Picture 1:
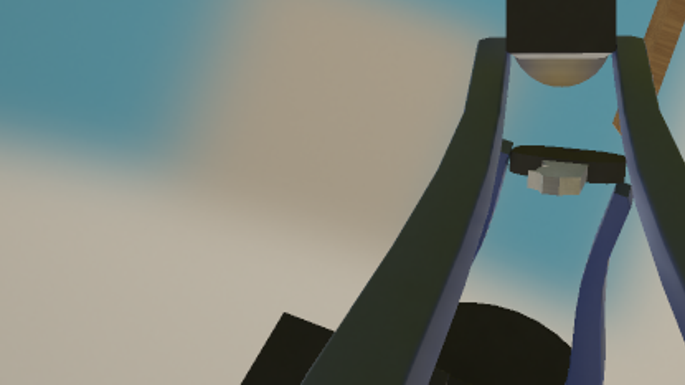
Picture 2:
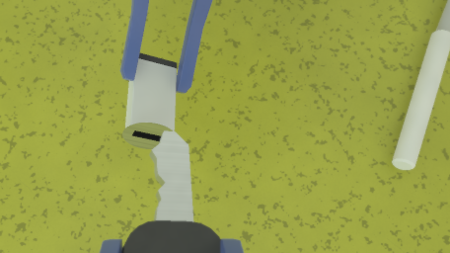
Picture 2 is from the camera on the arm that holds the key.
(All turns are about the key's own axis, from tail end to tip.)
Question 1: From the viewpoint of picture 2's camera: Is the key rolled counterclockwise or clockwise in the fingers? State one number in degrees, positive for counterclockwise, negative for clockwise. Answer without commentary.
-14.1
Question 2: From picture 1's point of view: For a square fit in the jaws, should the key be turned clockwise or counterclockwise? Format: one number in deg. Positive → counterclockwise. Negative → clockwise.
-14.1
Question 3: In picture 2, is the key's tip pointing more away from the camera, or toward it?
away
